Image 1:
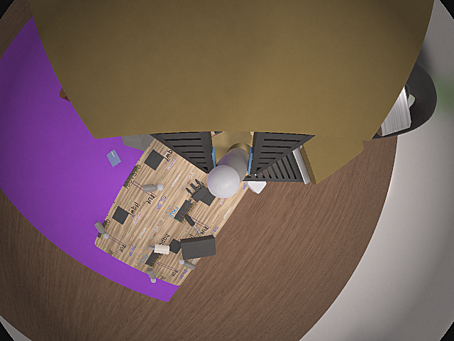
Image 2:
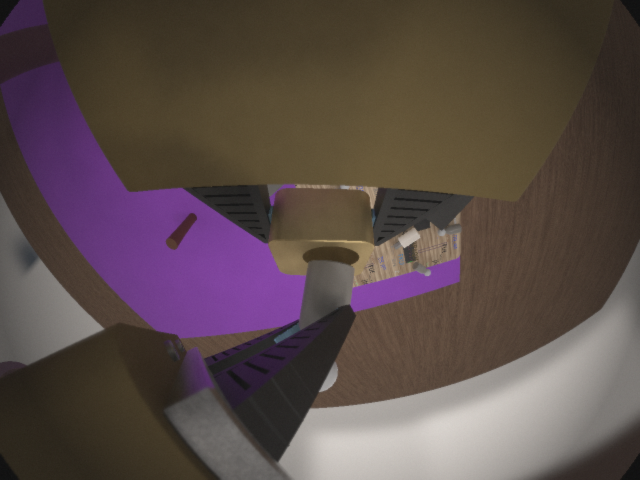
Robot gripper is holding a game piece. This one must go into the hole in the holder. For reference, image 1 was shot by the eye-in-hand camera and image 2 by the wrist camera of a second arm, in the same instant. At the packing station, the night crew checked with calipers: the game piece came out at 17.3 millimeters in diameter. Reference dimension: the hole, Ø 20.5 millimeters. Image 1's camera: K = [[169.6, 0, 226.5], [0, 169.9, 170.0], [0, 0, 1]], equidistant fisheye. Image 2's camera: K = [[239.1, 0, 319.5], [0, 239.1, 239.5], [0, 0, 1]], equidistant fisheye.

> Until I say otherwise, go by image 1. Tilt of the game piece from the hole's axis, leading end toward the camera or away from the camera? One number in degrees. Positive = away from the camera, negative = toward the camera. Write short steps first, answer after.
Leading end at (237, 160)
30 mm back along its center line: (227, 175)
If it were straight, that would be at (239, 176)
The difference has a component of 2.9 px toward the camera
At about 1.8 px/mm, that's 2.9 / 1.8 = 1.6 mm
Its back end leans asin(1.6 / 30) = 3° that way, so its leading end points away from the camera
Final answer: 3

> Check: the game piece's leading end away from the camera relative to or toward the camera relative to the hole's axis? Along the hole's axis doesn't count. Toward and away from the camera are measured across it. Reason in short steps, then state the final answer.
Image 1: leading end at (237, 160), hole at (240, 157)
Image 2: leading end at (331, 265), hole at (330, 258)
Let g be the gap along the axis, d the offset away from image 1's camera, and s the offset to the right in image 1
s ≈ -2.2 mm
In image 1 it looks 1.6 mm out along the axis: 0.27 g + 0.96 d + 0.03 s = 1.6
In image 2 it looks 2.6 mm out along the axis: 0.93 g + 0.15 d - 0.35 s = 2.6
Solving: g = 1.8 mm, d = 1.2 mm
Final answer: Away

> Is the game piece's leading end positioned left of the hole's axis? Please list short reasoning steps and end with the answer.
Leading end at (237, 160), hole at (240, 157)
Gap along the axis ≈ 1.8 mm
Pushed straight in, it lands at (237, 159)
Its miss has a component of 3.2 px left
Scale that way ≈ 1.44 px/mm
Offset = 3.2 / 1.44 = 2.2 mm
Final answer: Yes

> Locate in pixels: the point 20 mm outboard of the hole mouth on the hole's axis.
(242, 166)

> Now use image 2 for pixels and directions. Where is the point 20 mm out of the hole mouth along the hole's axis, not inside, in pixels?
(330, 313)

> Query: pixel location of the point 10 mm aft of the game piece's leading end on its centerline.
(327, 292)

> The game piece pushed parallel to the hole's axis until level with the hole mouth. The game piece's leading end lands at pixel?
(331, 260)
